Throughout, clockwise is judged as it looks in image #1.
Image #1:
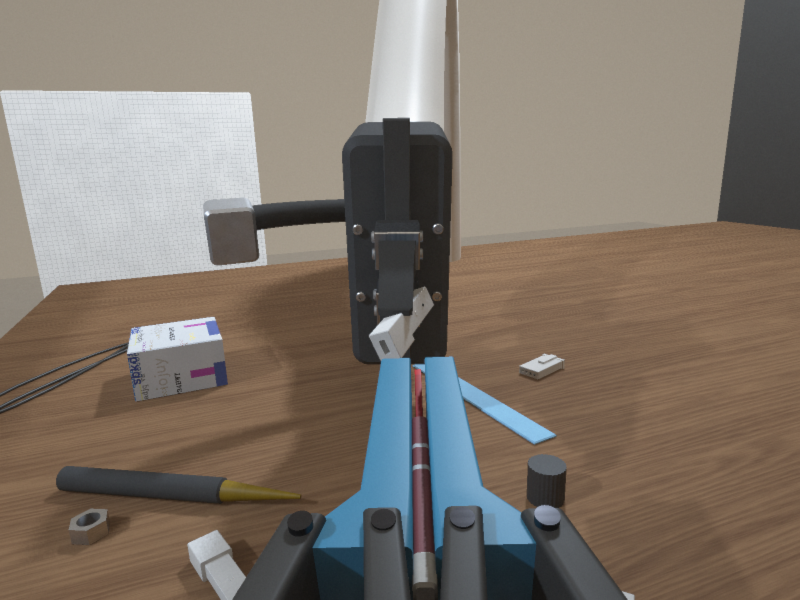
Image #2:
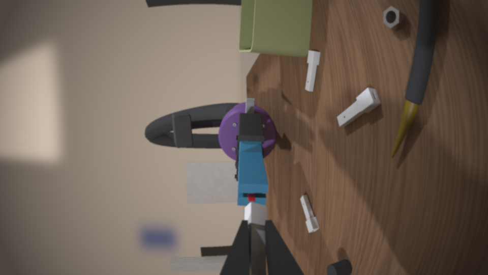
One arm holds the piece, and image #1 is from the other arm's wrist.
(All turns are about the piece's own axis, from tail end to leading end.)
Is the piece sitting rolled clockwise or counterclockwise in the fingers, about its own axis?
counterclockwise
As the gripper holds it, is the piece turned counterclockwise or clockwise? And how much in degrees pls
counterclockwise, 24.7 degrees
